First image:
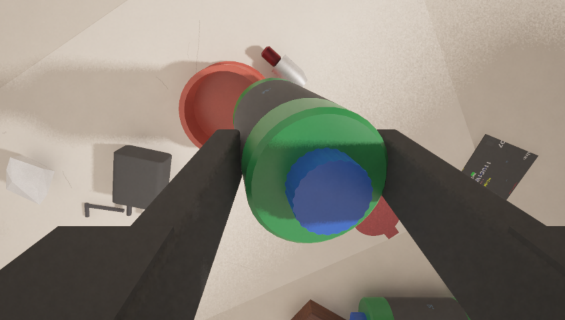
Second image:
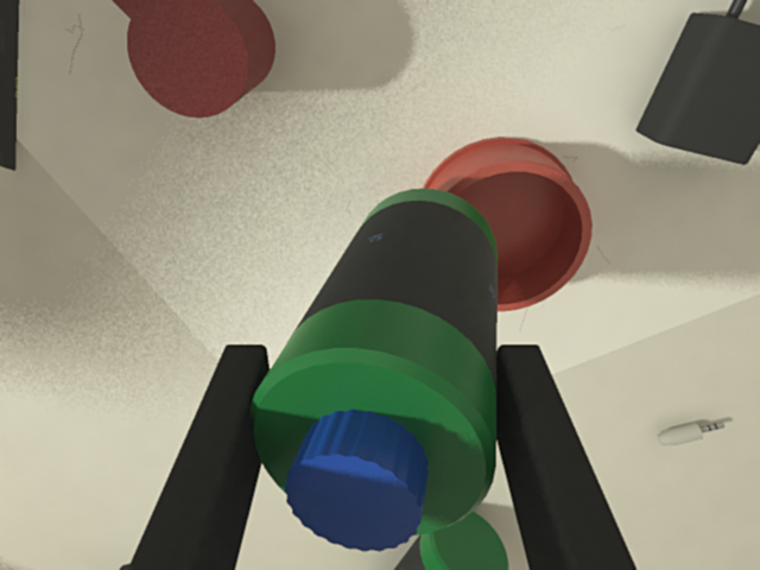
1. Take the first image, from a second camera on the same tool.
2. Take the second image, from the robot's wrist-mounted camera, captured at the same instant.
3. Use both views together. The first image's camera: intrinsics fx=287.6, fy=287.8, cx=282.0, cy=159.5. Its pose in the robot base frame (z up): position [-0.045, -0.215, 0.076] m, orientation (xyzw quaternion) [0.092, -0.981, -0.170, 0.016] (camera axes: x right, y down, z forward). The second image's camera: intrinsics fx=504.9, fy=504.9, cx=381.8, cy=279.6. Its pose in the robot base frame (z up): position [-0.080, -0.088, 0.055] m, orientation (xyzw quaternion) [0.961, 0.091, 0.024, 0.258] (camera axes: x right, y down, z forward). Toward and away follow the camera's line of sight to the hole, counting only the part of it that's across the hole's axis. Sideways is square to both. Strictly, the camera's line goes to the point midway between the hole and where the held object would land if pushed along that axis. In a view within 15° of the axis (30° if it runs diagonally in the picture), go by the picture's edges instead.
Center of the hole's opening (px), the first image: (226, 114)
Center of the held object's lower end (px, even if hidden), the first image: (273, 118)
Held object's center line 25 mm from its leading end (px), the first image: (279, 127)
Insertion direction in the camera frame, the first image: [0.00, -0.34, 0.94]
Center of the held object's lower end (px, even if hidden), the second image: (425, 254)
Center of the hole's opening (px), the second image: (507, 242)
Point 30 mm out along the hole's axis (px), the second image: (525, 279)
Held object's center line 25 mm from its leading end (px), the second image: (416, 284)
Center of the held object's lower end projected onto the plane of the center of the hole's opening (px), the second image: (423, 241)
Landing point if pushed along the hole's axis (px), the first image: (273, 115)
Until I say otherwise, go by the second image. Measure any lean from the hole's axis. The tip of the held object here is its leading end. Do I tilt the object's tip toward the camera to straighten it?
Yes.
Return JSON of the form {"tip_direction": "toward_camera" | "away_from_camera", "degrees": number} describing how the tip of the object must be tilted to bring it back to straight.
{"tip_direction": "toward_camera", "degrees": 6}
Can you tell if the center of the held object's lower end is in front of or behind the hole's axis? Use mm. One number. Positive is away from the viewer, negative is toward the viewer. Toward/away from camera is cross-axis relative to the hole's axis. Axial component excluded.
-12.9
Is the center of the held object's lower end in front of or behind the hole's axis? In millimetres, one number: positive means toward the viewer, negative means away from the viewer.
+12.9
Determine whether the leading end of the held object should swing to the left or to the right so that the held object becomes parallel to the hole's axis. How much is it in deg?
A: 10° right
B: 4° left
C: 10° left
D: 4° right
C
